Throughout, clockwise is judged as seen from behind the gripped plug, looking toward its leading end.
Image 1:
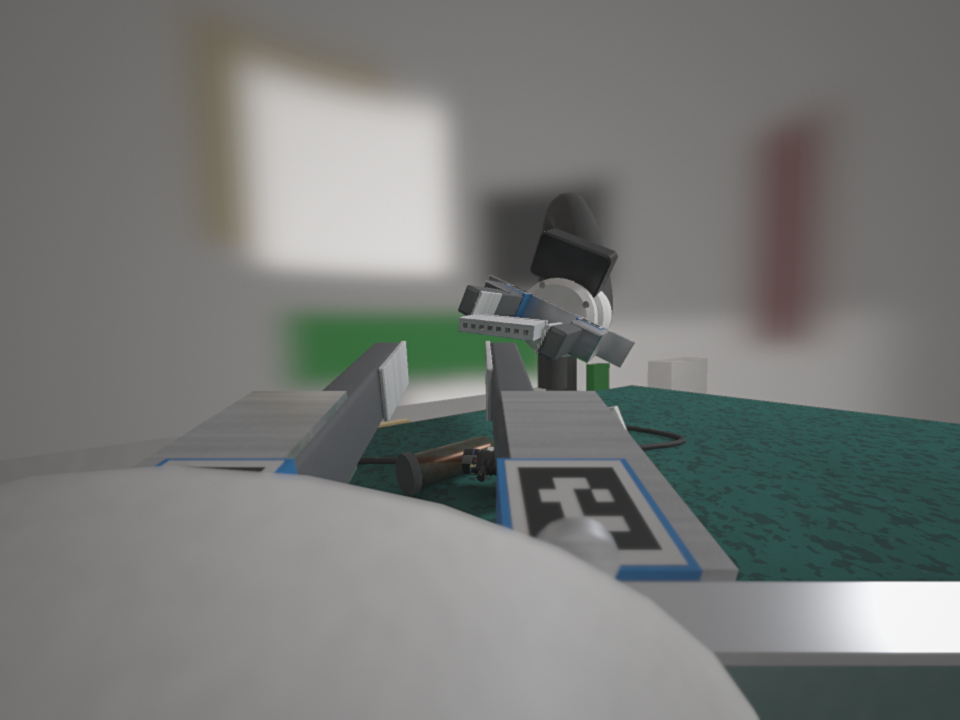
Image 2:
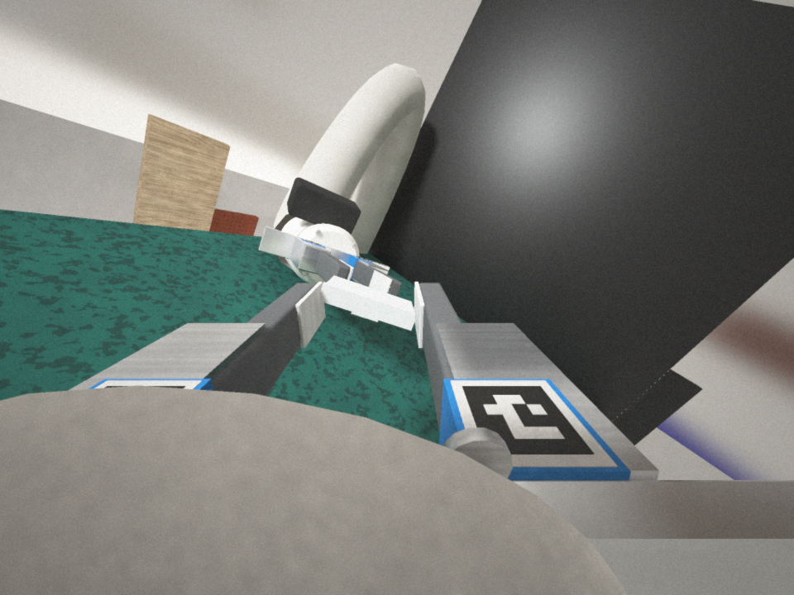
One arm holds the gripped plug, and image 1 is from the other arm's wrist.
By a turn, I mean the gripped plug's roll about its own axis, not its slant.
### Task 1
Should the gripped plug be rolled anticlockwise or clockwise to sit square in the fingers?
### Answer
anticlockwise
